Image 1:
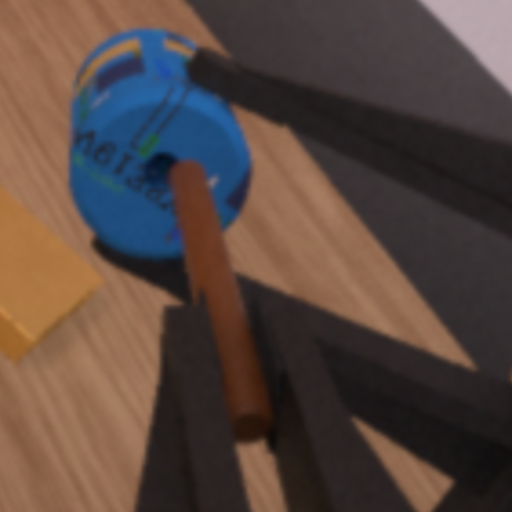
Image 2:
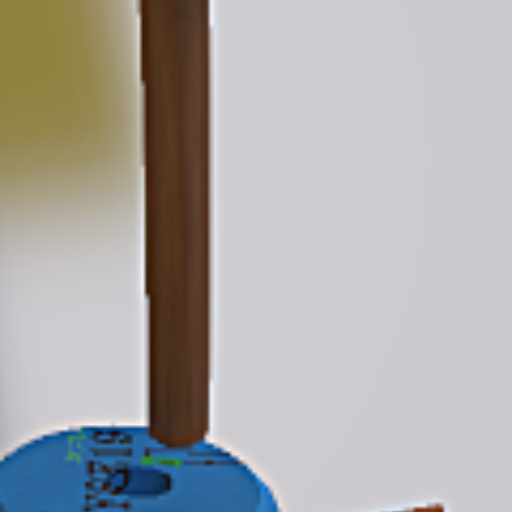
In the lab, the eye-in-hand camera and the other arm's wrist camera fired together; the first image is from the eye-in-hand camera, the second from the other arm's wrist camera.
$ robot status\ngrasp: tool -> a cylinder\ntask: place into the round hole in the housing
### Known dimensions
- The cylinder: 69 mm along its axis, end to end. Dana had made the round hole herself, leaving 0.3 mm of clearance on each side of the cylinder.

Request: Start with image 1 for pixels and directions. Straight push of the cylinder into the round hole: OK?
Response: No. Tilt the cylinder's rear end 6 degrees to the near side, pivoting on its leading end. Shift the cylinder 4 mm left and 1 mm to the far side. Then guide it straight in.
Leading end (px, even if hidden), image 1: [186, 174]
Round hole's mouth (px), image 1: [162, 171]
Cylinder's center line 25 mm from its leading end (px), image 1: [204, 246]
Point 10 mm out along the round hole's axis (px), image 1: [166, 191]
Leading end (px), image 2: [177, 436]
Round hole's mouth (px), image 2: [139, 481]
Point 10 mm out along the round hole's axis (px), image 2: [146, 396]
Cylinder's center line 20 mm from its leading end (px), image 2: [178, 257]
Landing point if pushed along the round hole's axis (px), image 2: [172, 491]
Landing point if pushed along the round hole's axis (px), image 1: [183, 162]
